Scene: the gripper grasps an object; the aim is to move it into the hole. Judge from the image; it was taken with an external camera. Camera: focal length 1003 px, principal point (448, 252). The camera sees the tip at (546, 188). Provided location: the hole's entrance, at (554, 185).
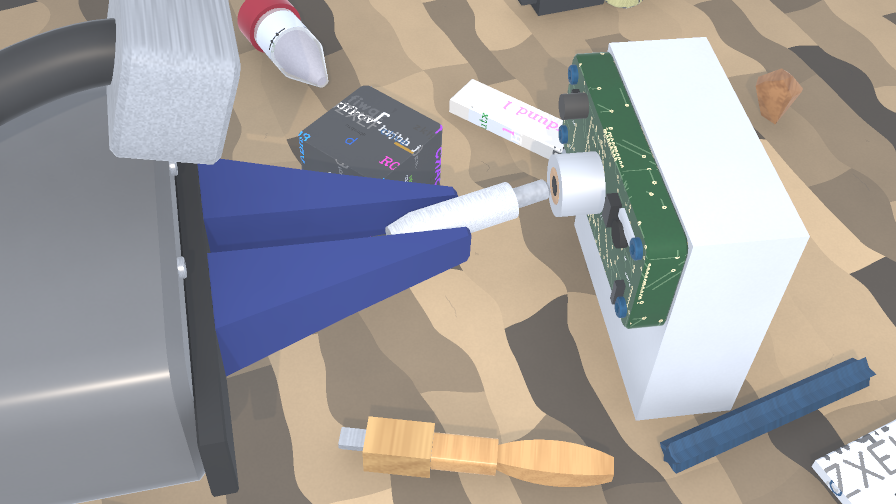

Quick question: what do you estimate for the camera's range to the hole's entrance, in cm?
28.1 cm

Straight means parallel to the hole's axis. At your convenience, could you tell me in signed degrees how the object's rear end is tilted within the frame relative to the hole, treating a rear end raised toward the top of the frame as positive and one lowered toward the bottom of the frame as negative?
-12°

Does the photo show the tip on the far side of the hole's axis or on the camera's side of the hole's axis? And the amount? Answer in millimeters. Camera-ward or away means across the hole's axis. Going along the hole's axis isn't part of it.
Camera's side, 7.9 mm

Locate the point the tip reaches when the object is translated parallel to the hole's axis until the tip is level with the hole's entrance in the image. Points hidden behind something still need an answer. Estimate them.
(561, 187)

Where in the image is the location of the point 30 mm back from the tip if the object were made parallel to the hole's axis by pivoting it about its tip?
(436, 197)

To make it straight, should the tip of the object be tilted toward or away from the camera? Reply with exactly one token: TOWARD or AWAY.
TOWARD

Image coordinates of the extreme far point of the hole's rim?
(552, 186)

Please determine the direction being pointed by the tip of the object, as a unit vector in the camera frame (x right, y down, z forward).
[0.91, -0.30, 0.27]

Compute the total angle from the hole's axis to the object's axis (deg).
16°
